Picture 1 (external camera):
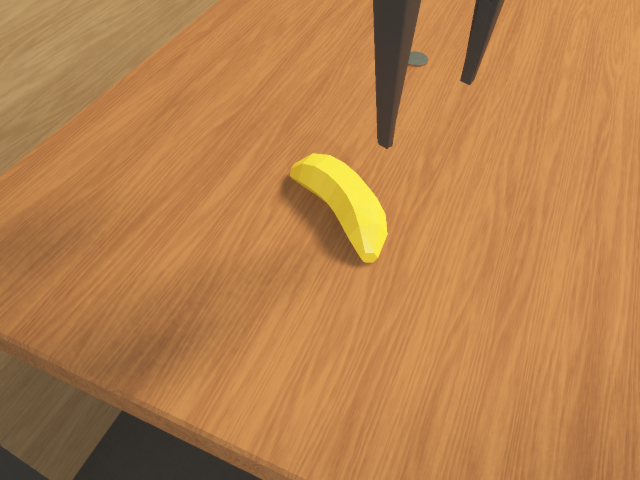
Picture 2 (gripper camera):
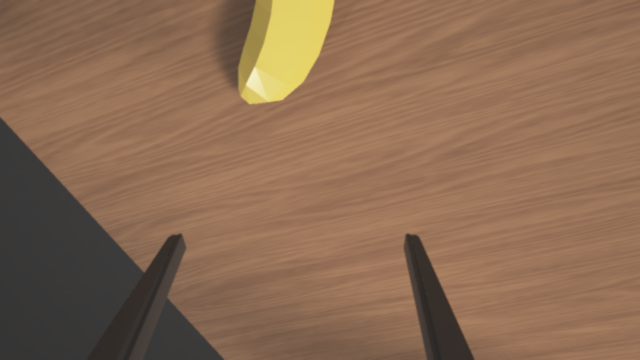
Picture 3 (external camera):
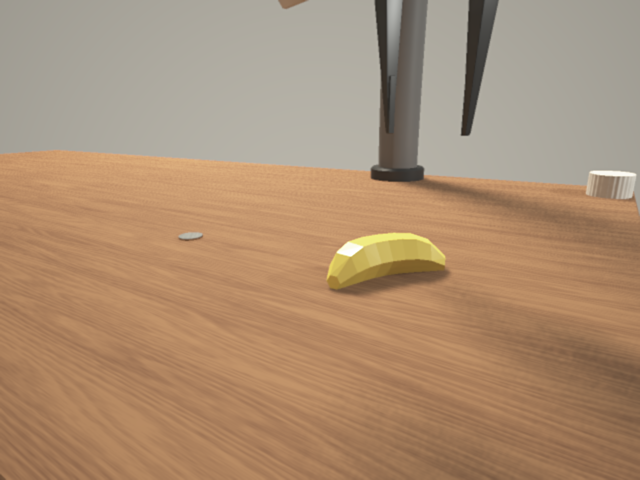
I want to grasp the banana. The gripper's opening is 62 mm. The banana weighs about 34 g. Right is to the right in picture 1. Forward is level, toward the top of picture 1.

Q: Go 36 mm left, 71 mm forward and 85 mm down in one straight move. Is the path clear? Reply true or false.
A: false
